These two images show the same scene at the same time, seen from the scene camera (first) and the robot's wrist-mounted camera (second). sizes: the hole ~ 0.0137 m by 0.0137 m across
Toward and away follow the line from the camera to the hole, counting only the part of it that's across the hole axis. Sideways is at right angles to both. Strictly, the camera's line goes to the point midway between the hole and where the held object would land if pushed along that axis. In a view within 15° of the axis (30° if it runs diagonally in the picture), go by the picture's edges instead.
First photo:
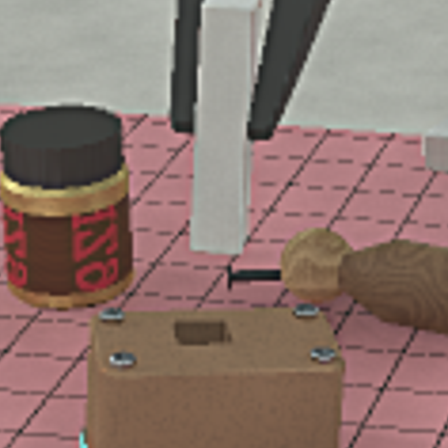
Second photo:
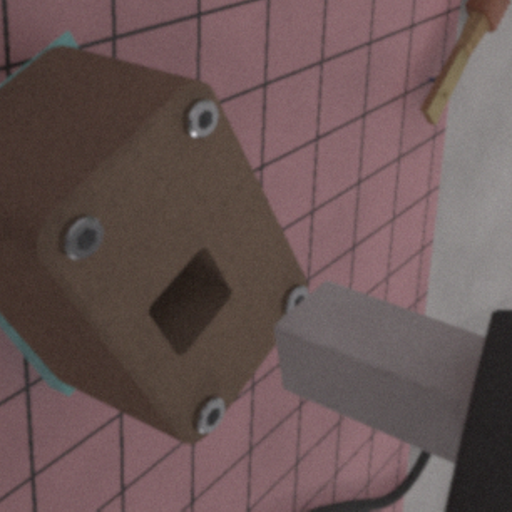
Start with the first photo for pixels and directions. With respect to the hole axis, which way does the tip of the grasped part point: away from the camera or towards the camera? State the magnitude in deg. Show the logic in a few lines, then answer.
If it were straight, the grasped part would be seen about 67° from end-on
It's seen about 67° from end-on
Its back end leans 67 - 67 = 0°
=> 0°

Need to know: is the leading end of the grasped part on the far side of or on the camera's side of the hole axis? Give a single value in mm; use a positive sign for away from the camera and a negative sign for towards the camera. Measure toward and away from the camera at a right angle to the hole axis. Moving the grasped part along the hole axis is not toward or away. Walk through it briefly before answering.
The first photo: tip at [218, 245], hole at [202, 332]
The second photo: tip at [302, 332], hole at [192, 301]
Let g be the gap along the axis, d the offset away from the first photo's camera, and s the offset to the right in the first photo
s ≈ 2.8 mm
In the first photo it looks 21.2 mm out along the axis: 0.91 g + 0.42 d = 21.2
In the second photo it looks -1.8 mm across the axis (down is positive): 0.85 d - 0.52 s = -1.8
Solving: g = 23.5 mm, d = -0.4 mm
=> -0.4

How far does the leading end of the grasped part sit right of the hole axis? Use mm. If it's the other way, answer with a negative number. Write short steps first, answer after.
Tip at [218, 245], hole at [202, 332]
Gap along the axis ≈ 23.6 mm
Pushed straight in, it lands at [213, 333]
Its miss has a component of 11.5 px right
Scale that way ≈ 4.1 px/mm
Offset = 11.5 / 4.1 = 2.8 mm
=> 2.8

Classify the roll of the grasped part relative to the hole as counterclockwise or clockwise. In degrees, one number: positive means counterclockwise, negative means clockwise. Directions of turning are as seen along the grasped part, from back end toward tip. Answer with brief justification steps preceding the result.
Across its tip, its midline runs from [196, 242] to [241, 247]
Matched to the hole, that would run from [195, 245] to [241, 244]
So it's rolled about 18° clockwise
=> -18

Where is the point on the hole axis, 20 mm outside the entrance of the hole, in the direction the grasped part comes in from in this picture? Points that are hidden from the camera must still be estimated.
[206, 257]

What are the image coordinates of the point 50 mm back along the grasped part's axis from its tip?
[229, 50]

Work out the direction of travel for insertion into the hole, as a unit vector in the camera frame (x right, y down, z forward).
[-0.08, 0.95, 0.31]

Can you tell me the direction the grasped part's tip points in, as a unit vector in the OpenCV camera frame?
[-0.08, 0.95, 0.31]

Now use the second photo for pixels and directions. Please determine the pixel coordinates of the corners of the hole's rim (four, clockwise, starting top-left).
[204, 243], [233, 293], [180, 359], [146, 310]

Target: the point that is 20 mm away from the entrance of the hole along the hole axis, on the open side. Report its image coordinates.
[286, 339]

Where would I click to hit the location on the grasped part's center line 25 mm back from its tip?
[442, 388]

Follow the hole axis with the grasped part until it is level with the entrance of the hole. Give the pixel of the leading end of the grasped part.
[189, 287]
